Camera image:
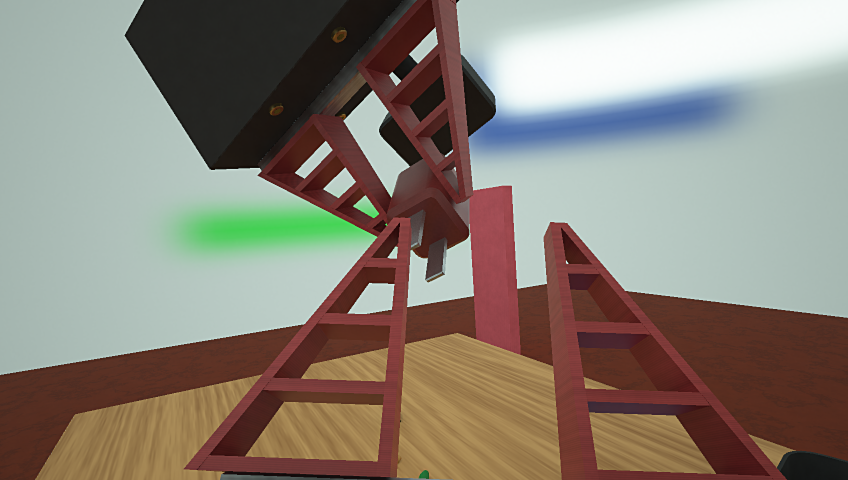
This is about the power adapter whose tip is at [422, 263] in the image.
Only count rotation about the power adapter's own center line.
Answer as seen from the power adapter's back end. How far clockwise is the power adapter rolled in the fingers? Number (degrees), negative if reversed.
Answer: -9

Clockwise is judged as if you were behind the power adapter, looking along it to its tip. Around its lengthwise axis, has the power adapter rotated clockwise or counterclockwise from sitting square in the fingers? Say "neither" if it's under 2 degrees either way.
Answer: counterclockwise

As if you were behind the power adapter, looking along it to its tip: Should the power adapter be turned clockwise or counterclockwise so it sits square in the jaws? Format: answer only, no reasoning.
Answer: clockwise

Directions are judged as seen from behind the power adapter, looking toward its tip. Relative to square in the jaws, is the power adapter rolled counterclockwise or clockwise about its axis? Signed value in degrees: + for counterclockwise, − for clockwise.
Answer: 9
